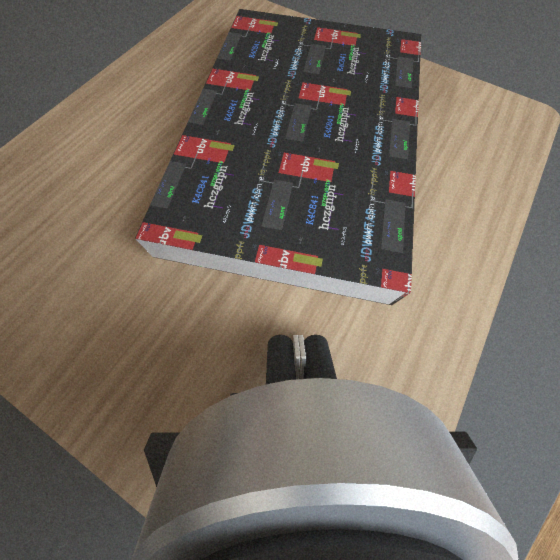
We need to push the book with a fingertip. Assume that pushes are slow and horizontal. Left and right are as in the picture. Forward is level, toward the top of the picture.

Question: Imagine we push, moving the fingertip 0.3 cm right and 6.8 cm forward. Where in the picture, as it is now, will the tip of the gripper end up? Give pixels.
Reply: (299, 227)

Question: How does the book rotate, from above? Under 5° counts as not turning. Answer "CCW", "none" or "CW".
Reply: none
